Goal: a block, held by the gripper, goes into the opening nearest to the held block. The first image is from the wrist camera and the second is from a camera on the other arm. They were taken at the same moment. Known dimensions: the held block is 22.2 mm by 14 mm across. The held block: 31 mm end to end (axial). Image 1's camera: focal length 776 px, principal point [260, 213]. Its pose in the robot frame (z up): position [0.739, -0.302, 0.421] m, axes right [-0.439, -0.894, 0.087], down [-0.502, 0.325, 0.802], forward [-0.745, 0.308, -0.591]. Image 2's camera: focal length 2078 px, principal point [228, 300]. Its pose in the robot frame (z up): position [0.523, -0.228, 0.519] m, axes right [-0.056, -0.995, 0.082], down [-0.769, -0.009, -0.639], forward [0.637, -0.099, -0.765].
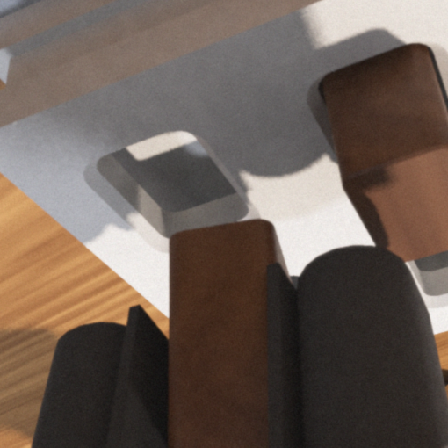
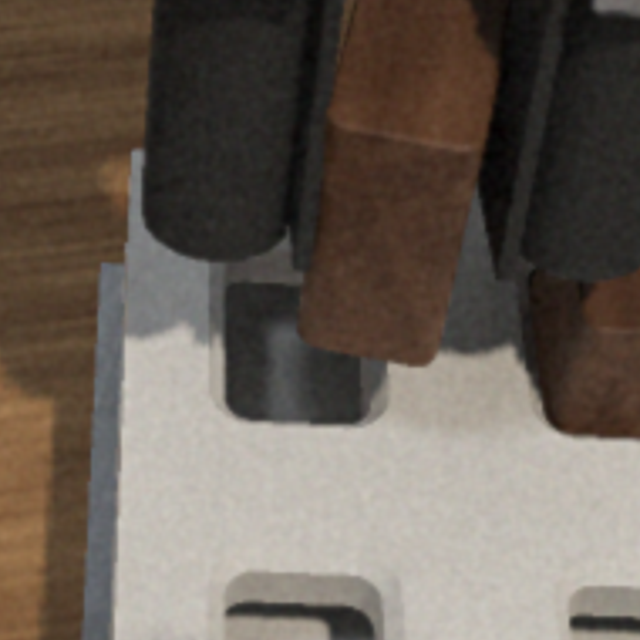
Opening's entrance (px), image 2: [297, 324]
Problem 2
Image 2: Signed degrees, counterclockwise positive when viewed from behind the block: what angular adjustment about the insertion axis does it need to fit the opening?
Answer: +12
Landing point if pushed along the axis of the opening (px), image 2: [365, 352]
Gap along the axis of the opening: 12.5 mm
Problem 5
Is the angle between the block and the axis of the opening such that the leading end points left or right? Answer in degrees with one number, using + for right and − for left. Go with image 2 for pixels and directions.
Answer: 1
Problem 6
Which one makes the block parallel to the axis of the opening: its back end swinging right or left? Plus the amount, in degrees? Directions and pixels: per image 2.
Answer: Right, 1 degree
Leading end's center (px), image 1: [235, 267]
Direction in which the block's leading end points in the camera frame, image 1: [-0.07, -0.81, 0.59]
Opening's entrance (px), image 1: [176, 199]
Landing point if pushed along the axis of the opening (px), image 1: [229, 196]
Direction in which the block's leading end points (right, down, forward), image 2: [-0.06, 0.64, 0.77]
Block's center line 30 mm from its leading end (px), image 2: [421, 57]
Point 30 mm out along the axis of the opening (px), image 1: [182, 389]
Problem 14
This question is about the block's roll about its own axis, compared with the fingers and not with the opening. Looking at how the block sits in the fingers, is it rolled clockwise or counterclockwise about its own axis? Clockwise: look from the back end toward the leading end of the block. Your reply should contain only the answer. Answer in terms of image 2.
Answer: Clockwise
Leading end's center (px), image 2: [381, 275]
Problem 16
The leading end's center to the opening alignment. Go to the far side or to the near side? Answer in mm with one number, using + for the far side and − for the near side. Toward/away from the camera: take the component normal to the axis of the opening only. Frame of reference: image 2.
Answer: 2.1
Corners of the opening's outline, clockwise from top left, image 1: [87, 170], [186, 134], [255, 224], [168, 252]
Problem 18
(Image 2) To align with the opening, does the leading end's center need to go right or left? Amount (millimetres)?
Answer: Left, 7.6 mm
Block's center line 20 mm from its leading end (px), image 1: [243, 404]
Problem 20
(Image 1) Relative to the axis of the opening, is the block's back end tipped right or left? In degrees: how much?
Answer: Left, 1 degree
